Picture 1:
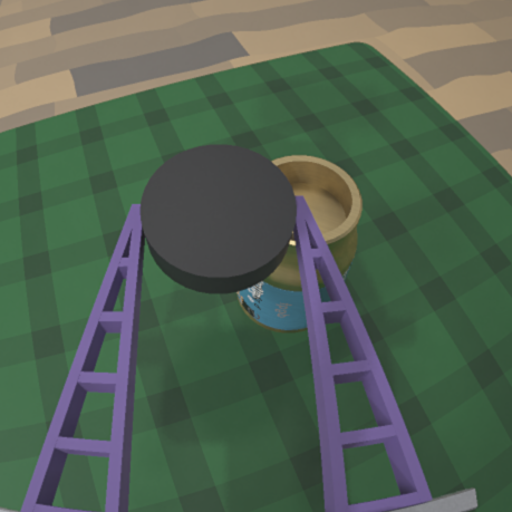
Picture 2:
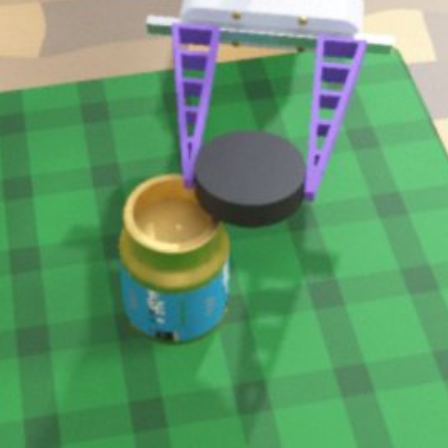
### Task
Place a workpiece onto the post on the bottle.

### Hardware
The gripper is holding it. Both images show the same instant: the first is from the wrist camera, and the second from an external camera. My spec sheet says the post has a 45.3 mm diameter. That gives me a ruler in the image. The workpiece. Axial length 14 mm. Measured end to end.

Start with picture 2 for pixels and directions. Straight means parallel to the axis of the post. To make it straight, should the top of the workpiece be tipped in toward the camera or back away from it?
It should be tipped 7 degrees in toward the camera.

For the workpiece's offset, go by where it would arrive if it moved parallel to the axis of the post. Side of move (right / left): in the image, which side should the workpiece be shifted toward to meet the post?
Left

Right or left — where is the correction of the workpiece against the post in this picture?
Left

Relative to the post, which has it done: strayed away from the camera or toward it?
away
